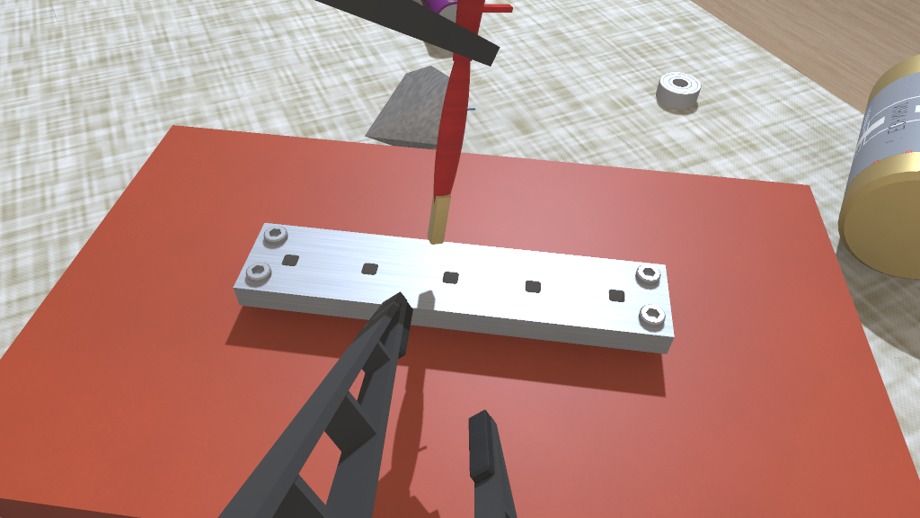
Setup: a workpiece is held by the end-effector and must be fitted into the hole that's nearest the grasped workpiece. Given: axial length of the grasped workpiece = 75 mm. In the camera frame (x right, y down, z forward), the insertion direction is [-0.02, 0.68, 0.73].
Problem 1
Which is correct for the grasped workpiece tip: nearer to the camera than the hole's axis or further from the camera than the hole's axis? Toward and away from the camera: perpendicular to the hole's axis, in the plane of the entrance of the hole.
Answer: Further

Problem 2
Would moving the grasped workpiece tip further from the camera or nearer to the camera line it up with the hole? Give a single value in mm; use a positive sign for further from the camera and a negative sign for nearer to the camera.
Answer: -3

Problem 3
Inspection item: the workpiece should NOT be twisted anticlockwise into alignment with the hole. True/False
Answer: True

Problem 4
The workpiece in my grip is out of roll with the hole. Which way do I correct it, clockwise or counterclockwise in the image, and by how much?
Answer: Clockwise, by 28°.

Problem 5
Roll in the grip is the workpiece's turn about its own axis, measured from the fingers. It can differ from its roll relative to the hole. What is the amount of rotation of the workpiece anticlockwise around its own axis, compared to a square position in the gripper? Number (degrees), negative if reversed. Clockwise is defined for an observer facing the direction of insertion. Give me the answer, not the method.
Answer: -21

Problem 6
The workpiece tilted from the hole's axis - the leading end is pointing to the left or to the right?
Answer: Left

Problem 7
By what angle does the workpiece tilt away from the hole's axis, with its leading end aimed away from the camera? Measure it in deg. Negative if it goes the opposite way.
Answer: -7

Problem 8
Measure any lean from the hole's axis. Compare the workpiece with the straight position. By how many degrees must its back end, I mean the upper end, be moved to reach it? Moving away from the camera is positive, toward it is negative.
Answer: -7°
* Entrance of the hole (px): [450, 277]
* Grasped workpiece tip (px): [435, 239]
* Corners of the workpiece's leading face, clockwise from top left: [426, 236], [439, 234], [444, 243], [431, 245]
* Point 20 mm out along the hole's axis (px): [451, 225]
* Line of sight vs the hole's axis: 42 degrees
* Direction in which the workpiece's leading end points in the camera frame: [-0.14, 0.76, 0.64]

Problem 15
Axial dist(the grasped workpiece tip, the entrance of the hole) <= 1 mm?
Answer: No
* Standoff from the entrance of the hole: 12 mm
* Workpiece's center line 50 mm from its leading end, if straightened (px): [433, 73]
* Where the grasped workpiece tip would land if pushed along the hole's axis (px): [435, 269]
